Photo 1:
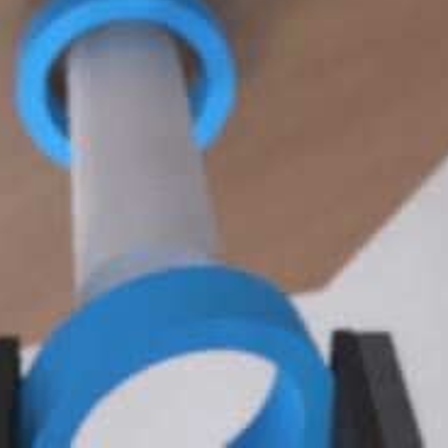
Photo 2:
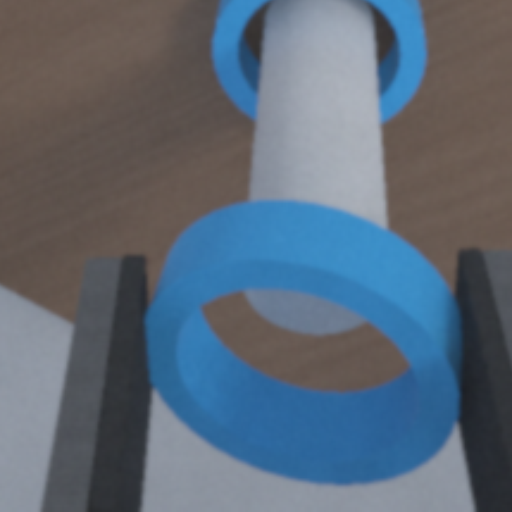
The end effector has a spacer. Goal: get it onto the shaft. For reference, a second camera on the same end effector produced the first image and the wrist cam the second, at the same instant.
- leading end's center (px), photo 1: (167, 386)
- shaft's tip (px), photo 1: (153, 304)
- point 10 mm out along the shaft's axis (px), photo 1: (164, 388)
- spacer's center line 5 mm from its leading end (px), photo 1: (182, 430)
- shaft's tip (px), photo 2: (316, 281)
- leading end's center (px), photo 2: (309, 312)
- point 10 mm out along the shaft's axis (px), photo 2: (314, 369)
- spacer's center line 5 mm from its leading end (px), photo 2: (299, 359)
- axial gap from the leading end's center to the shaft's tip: 6.8 mm
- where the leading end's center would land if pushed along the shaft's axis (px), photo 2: (310, 255)
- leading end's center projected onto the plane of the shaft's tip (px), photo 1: (159, 330)
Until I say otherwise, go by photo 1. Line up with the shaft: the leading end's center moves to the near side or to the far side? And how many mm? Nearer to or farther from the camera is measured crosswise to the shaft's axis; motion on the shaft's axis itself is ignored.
near side, 3.6 mm
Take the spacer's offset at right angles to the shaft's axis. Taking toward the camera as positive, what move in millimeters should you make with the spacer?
3.6 mm
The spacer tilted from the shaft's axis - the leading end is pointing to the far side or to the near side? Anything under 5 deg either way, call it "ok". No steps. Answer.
ok
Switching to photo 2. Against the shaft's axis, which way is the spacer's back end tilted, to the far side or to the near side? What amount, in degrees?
far side, 1.6 deg
